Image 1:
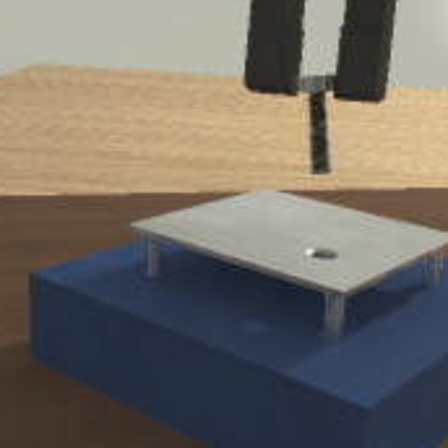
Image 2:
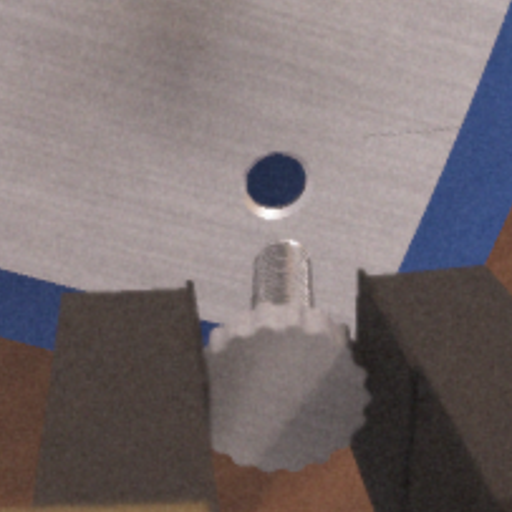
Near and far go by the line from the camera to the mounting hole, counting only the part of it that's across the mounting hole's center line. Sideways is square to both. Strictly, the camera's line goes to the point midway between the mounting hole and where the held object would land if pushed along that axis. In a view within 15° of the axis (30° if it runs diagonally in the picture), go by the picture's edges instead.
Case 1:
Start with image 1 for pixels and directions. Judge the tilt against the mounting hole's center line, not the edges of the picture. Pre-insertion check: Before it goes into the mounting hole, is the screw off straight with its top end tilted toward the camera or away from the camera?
Its top end is tilted 6° away from the camera.
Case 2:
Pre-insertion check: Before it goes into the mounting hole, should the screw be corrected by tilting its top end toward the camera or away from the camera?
Its top end should be tilted 6° toward the camera.
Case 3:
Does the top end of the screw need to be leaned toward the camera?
Yes
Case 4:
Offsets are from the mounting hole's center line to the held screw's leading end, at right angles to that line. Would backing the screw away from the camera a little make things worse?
Yes
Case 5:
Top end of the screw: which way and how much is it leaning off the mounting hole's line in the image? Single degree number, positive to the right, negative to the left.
-8°
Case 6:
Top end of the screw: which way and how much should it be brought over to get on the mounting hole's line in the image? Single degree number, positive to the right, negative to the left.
8°
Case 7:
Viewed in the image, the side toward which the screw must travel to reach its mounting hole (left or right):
Right
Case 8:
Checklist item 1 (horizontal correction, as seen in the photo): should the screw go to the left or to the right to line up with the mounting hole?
Right
